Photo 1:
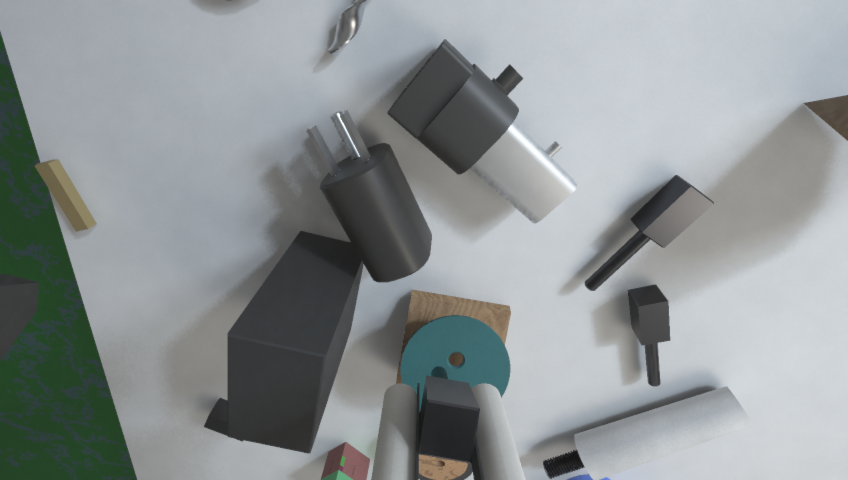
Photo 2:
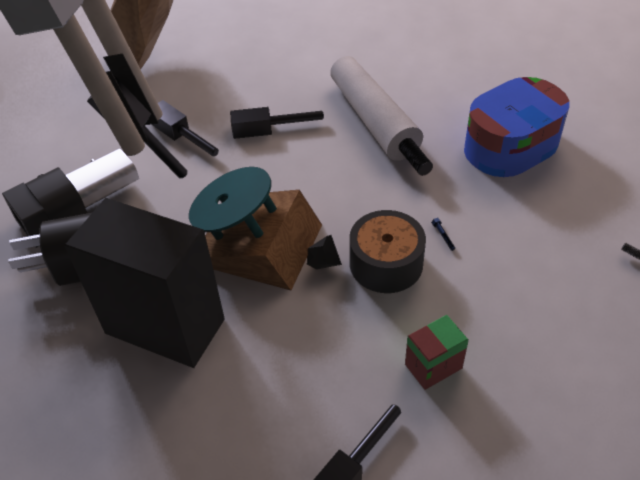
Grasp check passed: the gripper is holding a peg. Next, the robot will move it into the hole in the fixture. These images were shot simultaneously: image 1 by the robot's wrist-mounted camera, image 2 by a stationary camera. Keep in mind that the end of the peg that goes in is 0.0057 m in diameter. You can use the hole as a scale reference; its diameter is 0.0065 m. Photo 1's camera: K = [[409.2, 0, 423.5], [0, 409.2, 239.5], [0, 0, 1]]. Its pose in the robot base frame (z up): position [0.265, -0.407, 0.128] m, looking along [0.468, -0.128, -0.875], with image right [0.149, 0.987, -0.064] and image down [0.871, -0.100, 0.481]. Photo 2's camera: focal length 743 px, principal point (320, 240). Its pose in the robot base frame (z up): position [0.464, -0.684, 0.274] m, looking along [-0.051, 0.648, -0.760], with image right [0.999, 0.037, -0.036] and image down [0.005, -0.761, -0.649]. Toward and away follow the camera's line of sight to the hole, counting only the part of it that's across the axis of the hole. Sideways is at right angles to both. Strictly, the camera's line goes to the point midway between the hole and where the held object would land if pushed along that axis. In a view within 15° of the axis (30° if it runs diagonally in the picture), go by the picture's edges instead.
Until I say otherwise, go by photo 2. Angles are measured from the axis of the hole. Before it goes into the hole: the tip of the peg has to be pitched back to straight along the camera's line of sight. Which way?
Away from the lens

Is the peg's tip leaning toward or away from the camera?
It's leaning toward the camera.

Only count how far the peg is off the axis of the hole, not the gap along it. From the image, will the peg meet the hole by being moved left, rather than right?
No

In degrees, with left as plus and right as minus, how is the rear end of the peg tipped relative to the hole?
+9°

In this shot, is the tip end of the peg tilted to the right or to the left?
It's tilted to the right.

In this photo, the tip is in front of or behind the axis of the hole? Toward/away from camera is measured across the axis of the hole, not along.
in front

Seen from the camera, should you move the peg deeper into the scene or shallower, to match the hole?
Deeper

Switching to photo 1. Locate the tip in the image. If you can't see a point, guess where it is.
(438, 373)

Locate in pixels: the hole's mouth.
(455, 360)

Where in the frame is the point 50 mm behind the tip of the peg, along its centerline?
(447, 420)

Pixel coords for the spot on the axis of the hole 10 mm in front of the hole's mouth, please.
(457, 370)

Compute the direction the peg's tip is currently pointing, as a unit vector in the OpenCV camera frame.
[-0.01, 0.09, 1.00]

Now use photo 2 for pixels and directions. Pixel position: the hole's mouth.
(221, 198)

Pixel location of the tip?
(184, 175)

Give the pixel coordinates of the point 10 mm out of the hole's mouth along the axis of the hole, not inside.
(212, 184)

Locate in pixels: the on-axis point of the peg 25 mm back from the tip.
(149, 139)

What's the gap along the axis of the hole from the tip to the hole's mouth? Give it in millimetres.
24.6 mm

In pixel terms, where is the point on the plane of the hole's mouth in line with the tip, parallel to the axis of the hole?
(209, 211)

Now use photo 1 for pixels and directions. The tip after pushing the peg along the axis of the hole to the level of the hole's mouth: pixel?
(436, 348)
